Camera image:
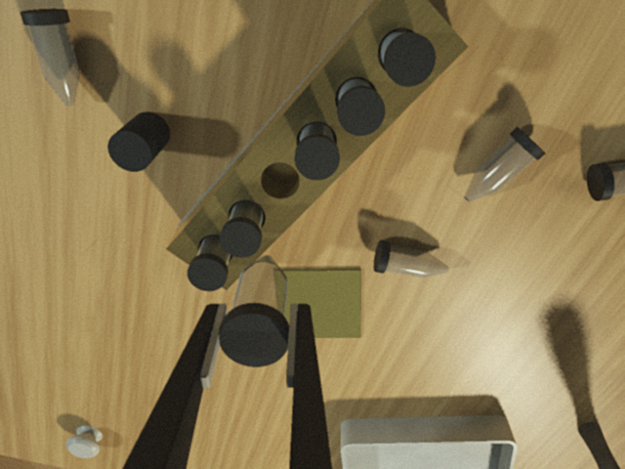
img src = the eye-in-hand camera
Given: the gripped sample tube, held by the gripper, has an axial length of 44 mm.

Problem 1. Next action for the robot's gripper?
It's lined up and straight, so slide it straight in.
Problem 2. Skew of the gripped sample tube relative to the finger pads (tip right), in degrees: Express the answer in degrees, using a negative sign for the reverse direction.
0
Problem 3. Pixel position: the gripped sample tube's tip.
(267, 259)
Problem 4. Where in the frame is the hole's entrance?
(280, 181)
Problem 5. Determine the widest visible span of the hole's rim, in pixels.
39
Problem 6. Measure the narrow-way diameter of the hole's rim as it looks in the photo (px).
36
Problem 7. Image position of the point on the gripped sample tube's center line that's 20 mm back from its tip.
(262, 291)
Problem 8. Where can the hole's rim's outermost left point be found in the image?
(260, 177)
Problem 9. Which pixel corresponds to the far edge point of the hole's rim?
(277, 198)
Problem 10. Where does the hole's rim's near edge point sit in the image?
(283, 162)
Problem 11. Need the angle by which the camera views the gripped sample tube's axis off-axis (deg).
32
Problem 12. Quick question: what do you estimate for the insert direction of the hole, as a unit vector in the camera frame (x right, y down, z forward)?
[0.00, -0.48, 0.88]
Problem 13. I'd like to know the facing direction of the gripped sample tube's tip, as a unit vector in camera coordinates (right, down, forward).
[0.00, -0.48, 0.88]
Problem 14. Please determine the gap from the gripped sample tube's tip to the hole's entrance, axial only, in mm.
74.0
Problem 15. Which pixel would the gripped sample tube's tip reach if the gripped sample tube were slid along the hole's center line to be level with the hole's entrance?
(279, 182)
